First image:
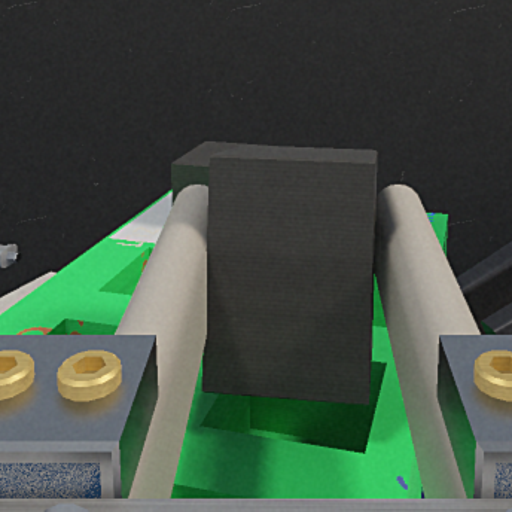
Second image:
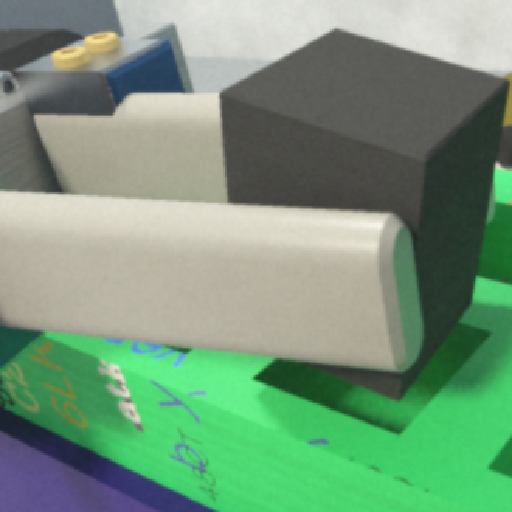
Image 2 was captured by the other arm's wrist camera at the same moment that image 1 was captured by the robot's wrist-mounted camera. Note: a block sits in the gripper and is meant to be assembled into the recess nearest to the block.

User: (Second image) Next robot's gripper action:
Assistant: Tilt the block's top 9° to the left and 6° away from the viewer, pivoting on its leading end. Twist it 7° clockwise, as seen from its top. Move the block 1.3 mm to the right and 1.8 mm toward the viewer. Then slide it straight in.
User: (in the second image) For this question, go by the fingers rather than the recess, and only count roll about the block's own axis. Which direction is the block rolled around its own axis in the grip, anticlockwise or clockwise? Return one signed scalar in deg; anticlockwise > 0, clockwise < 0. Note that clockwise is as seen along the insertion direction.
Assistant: -7
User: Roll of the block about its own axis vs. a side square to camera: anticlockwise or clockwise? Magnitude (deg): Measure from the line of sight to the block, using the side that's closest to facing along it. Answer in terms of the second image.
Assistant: 27° clockwise
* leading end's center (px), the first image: (294, 369)
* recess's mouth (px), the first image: (300, 392)
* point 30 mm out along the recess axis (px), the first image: (302, 222)
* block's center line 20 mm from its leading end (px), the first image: (298, 248)
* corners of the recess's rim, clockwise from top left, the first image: (250, 343), (387, 362), (365, 453), (199, 426)
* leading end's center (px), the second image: (361, 321)
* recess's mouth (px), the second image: (375, 355)
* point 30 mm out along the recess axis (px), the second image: (349, 167)
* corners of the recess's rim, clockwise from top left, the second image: (250, 379), (355, 291), (492, 332), (399, 435)
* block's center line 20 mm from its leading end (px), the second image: (367, 203)
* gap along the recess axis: 5.2 mm
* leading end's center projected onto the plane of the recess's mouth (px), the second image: (365, 349)
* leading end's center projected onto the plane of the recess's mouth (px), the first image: (294, 398)
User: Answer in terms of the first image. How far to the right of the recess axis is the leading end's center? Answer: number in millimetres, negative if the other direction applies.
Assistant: -1.0
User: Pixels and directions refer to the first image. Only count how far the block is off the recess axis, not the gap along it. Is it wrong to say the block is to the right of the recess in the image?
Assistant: Yes
